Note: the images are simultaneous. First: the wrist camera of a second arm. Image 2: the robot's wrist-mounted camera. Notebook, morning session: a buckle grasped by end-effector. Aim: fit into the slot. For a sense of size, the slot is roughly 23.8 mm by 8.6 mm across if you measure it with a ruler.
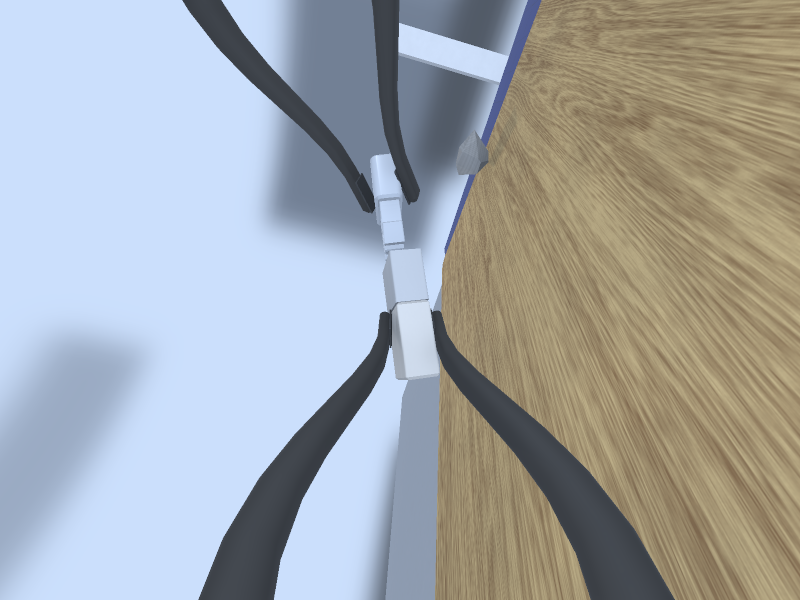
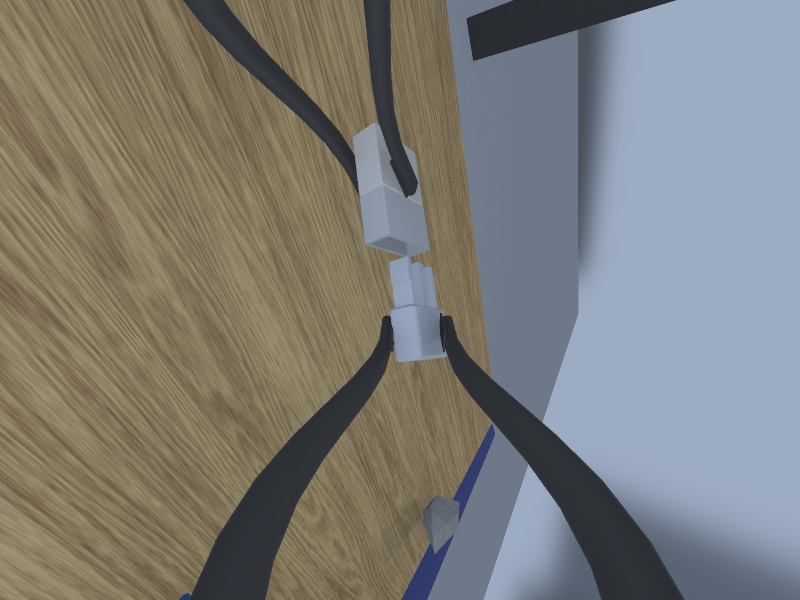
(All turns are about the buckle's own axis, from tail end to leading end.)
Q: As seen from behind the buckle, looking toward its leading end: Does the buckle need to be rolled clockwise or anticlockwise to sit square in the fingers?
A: clockwise
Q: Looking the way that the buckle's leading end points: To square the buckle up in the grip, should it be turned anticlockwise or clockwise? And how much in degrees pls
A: clockwise, 29 degrees
